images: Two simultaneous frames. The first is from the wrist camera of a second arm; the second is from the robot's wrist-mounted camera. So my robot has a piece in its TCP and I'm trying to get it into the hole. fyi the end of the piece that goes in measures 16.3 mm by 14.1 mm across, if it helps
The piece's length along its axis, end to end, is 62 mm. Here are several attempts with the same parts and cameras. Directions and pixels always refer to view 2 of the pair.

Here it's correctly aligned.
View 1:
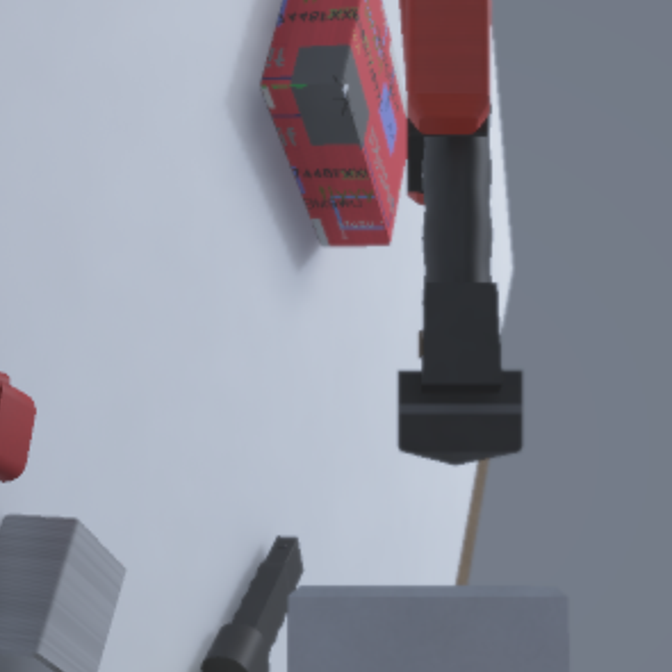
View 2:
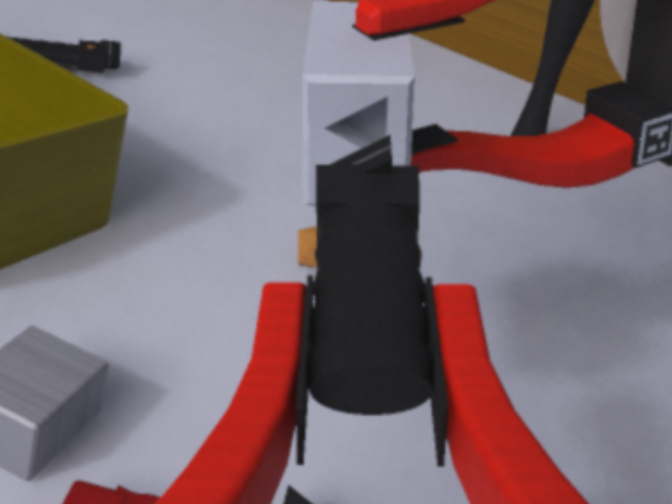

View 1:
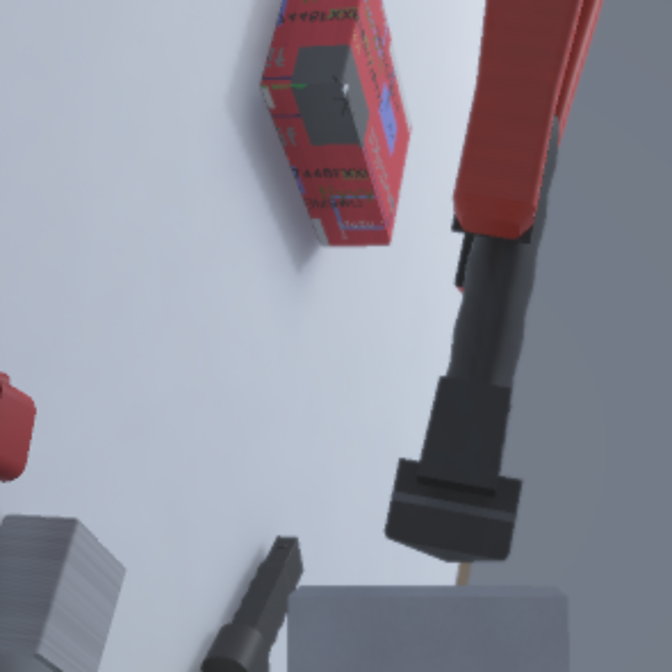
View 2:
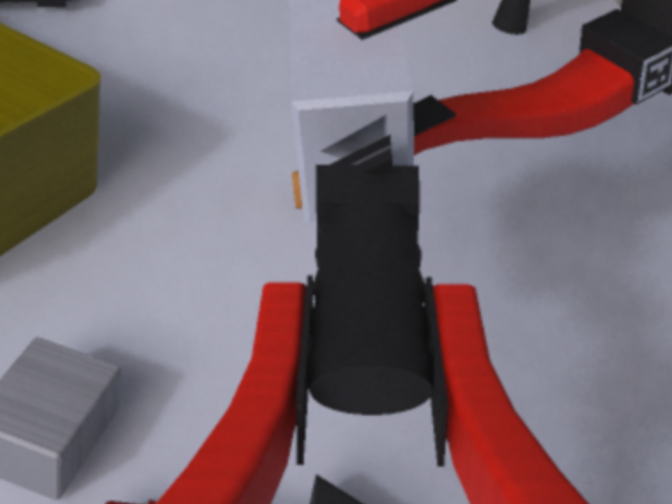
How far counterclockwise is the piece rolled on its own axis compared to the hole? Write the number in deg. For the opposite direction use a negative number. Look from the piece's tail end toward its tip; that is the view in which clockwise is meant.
-4
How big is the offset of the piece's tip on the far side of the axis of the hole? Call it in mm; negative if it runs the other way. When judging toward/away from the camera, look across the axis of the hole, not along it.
2
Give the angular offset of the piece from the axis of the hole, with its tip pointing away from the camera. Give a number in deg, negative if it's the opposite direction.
11
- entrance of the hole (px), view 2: [364, 147]
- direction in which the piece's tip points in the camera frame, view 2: [-0.01, -0.36, 0.93]

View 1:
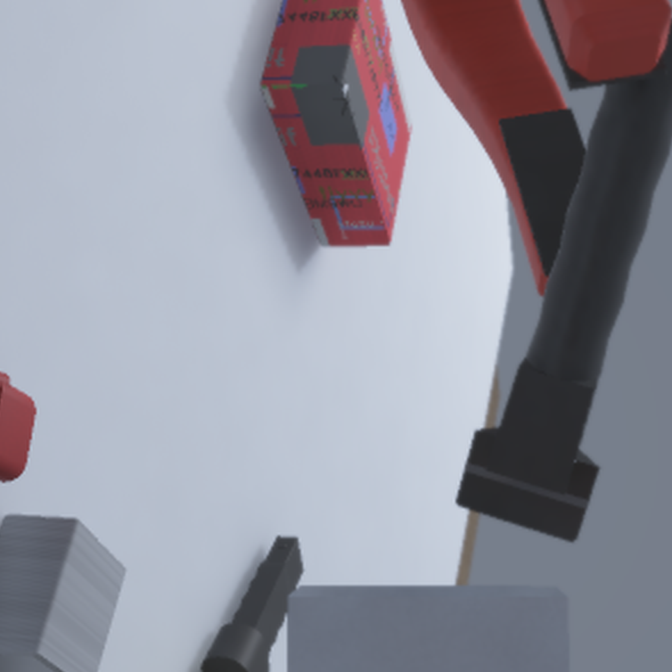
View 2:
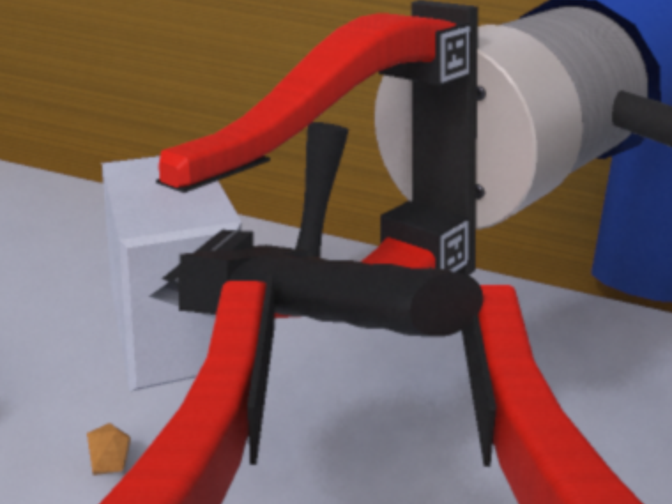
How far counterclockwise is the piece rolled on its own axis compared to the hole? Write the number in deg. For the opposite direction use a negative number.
-10
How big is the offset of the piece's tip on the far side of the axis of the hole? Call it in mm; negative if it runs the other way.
-8
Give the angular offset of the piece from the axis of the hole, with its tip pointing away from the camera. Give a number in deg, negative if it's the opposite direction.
7
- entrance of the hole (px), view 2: [195, 288]
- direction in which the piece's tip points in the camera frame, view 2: [-0.72, 0.12, 0.68]

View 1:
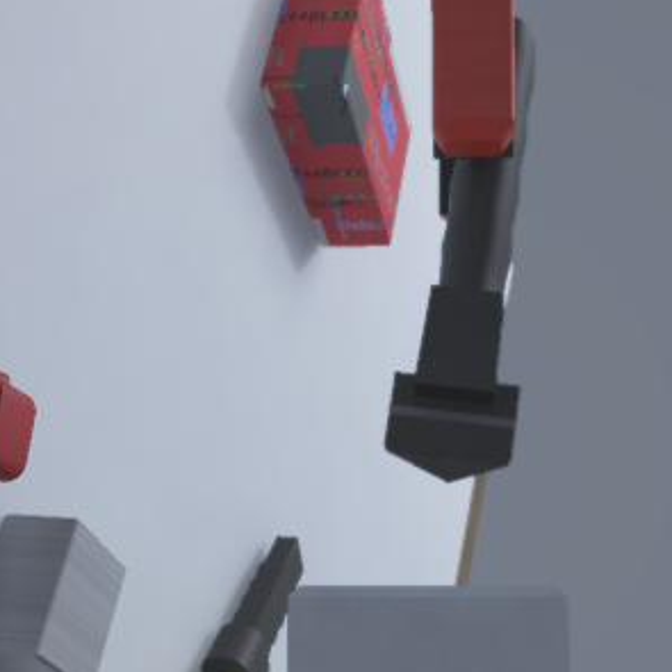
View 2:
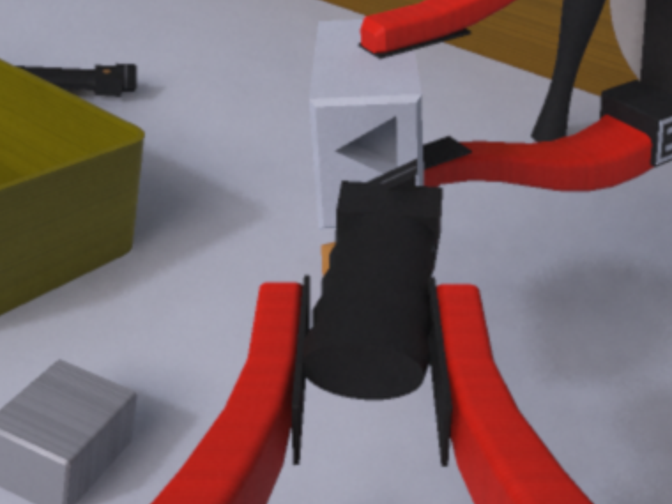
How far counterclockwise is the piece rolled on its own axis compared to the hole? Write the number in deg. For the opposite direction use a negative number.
-4
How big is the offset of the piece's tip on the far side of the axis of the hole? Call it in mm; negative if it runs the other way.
2
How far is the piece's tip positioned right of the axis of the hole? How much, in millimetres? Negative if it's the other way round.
3
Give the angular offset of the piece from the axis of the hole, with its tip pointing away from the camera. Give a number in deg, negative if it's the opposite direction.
8
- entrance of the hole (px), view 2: [376, 149]
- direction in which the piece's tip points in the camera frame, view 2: [0.10, -0.23, 0.97]

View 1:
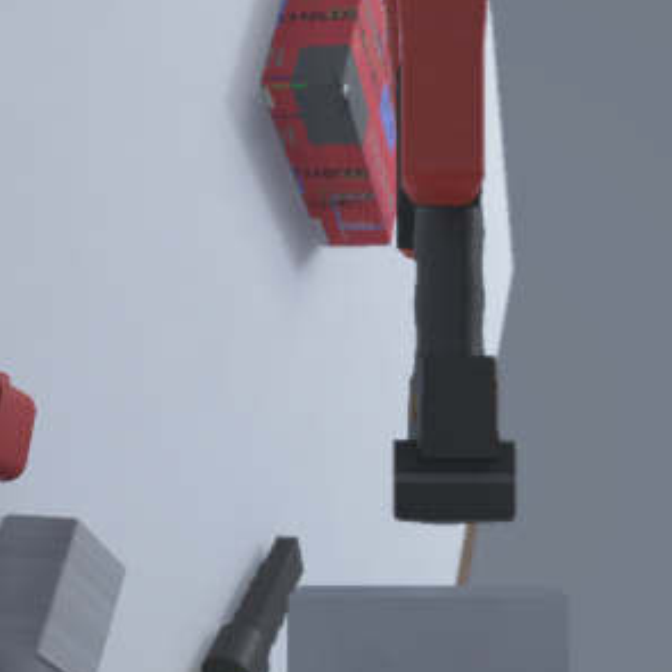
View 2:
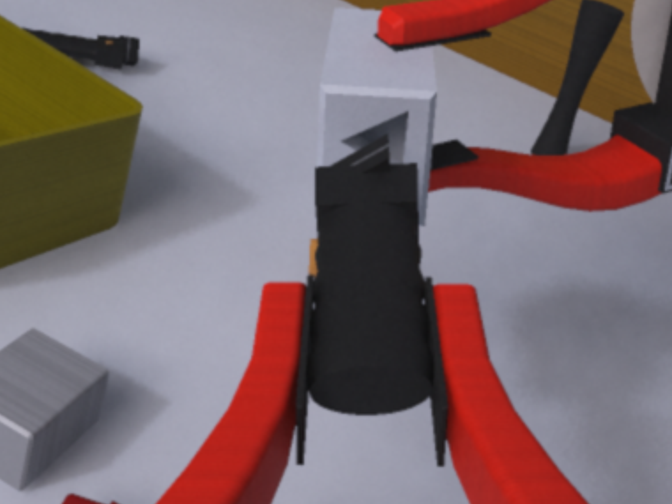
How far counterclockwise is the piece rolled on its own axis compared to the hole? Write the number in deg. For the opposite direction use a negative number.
5
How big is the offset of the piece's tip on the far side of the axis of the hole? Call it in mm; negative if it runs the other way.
1
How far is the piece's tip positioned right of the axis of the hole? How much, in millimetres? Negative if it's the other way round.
-3
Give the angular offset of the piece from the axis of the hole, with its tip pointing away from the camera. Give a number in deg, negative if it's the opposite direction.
0
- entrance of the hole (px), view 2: [383, 143]
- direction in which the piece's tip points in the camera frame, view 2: [-0.01, -0.36, 0.93]
